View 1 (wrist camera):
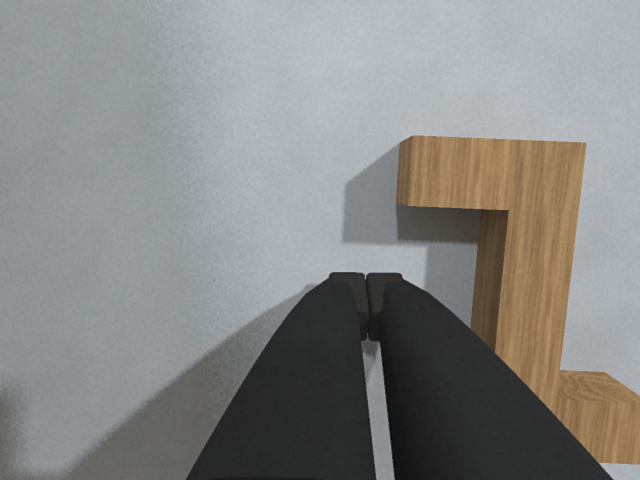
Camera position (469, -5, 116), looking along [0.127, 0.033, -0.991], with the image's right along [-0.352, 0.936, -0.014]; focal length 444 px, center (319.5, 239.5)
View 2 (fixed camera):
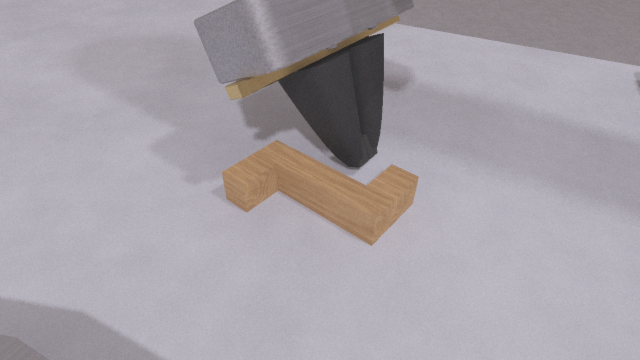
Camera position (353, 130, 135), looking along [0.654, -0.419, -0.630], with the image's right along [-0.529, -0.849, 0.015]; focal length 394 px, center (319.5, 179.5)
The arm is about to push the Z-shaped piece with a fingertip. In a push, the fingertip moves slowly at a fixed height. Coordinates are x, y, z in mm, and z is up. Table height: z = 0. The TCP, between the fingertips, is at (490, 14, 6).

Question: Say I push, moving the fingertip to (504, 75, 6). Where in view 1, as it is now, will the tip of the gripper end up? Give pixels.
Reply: (563, 417)

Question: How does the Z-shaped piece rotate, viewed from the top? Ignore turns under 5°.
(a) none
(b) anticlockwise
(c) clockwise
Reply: b

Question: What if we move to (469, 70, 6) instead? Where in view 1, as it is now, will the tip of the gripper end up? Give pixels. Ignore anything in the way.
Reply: (601, 289)
